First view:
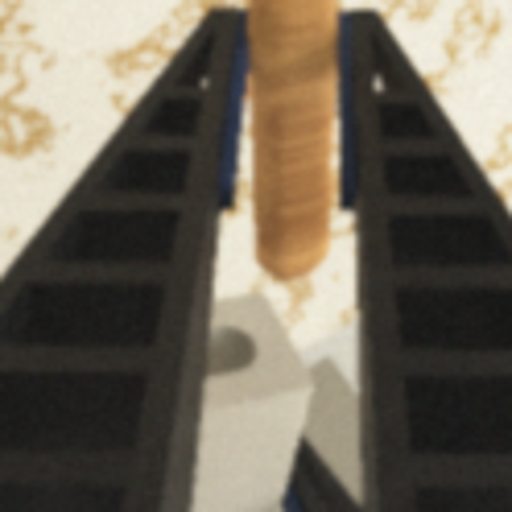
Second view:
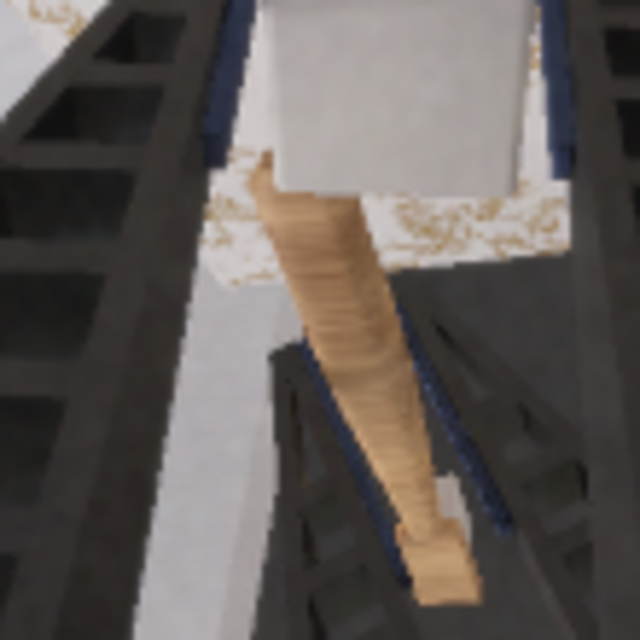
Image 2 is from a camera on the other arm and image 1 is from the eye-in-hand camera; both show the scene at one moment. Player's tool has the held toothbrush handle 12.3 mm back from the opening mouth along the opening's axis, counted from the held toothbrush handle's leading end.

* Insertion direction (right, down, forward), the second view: [0.04, -0.73, -0.68]
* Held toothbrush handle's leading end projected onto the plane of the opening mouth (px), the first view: [279, 320]
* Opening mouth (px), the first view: [215, 350]
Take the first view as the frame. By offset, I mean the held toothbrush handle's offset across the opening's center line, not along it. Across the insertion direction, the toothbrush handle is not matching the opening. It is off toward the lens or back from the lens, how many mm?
Back from the lens, 10.2 mm.
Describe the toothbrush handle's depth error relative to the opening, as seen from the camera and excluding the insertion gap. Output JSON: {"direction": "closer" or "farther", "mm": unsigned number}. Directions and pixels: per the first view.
{"direction": "farther", "mm": 10.2}
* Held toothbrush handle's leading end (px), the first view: [291, 268]
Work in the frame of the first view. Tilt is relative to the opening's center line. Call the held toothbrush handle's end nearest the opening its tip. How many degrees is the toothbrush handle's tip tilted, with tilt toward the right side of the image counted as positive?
9.4°
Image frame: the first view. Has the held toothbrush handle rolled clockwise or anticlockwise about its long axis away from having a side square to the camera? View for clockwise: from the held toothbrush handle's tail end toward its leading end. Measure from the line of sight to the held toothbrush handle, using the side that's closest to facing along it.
Anticlockwise
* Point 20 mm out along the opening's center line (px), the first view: [233, 261]
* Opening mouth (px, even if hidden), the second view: [399, 117]
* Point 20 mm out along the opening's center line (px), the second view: [397, 221]
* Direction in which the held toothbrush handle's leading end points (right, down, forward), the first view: [-0.03, 0.82, 0.57]
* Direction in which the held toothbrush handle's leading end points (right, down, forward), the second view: [-0.16, -0.72, -0.67]
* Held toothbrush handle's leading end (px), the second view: [291, 155]
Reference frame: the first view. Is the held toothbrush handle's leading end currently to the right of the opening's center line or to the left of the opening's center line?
Right
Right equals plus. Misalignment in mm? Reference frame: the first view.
9.7 mm
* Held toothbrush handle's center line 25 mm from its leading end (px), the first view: [292, 156]
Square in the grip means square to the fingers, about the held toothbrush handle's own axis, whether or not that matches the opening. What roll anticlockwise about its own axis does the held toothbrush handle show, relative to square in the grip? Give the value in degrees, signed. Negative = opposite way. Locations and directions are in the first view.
23.9
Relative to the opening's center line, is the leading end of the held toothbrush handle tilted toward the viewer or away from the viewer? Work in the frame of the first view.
Away
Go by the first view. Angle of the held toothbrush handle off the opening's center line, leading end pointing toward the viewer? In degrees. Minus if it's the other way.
-5.8
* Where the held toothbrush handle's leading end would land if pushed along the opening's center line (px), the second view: [287, 89]
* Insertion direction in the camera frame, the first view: [-0.20, 0.85, 0.49]
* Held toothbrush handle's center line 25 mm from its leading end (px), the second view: [333, 272]
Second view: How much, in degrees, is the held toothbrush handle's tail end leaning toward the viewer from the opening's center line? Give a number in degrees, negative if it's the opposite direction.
1.1
